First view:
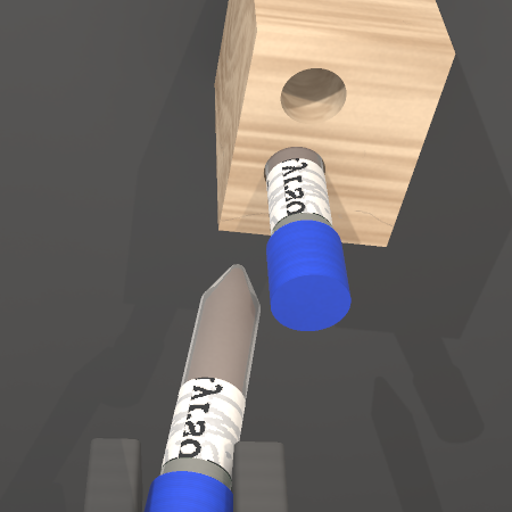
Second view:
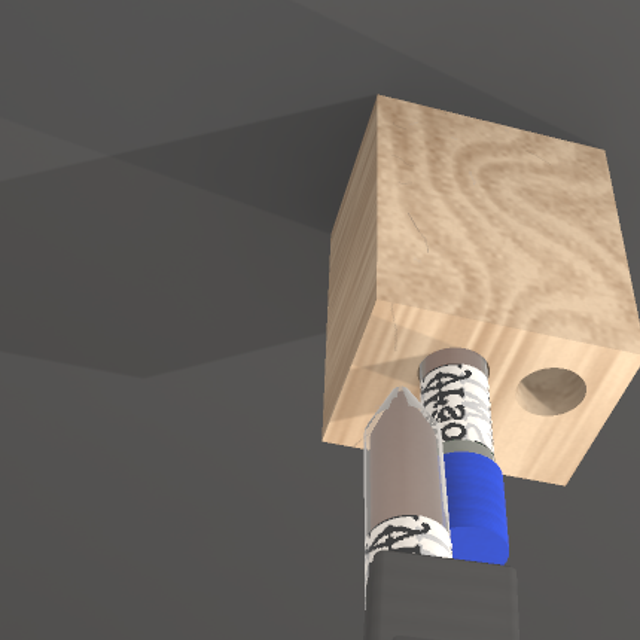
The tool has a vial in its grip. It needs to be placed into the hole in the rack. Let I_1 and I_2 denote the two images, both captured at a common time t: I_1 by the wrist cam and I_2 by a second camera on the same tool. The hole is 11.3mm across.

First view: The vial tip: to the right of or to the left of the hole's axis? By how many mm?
16 mm left
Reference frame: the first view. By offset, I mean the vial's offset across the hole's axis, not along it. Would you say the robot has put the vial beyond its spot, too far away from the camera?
Yes
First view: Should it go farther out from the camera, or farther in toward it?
Farther in toward the camera, 24 mm.
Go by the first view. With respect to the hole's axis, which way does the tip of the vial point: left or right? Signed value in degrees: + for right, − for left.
+9
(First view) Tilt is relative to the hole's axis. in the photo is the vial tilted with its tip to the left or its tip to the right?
right
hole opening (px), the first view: (313, 96)
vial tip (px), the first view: (237, 269)
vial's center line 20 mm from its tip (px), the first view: (221, 351)
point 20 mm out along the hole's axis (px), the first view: (324, 167)
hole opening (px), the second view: (550, 392)
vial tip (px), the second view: (400, 393)
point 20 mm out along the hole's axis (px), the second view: (563, 492)
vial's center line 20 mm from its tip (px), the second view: (405, 490)
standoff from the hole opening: 15 mm
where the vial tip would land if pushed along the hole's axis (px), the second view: (399, 317)
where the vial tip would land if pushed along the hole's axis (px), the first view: (235, 214)
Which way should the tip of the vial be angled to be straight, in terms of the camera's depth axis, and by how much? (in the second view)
Toward the camera, 9°
